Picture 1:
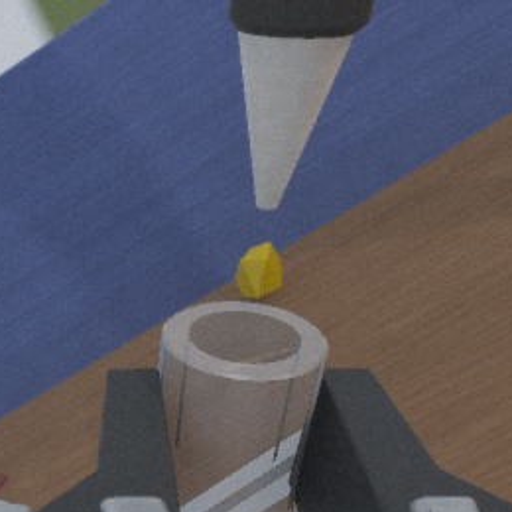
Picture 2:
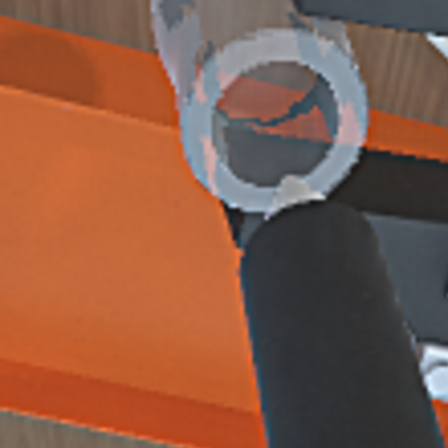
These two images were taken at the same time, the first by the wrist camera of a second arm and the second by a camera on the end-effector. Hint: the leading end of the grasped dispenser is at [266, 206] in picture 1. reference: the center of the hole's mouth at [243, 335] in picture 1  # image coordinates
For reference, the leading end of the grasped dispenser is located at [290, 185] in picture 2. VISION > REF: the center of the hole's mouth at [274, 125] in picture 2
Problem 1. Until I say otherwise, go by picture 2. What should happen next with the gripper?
It's lined up and straight, so push it straight in.
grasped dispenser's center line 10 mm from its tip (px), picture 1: [281, 114]
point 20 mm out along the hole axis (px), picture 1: [269, 179]
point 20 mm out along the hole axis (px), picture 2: [293, 200]
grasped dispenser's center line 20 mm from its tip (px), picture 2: [311, 272]
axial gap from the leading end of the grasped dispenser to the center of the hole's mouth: 0.0169 m
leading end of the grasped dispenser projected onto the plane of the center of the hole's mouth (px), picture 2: [275, 123]
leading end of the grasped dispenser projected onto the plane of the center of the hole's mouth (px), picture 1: [245, 335]
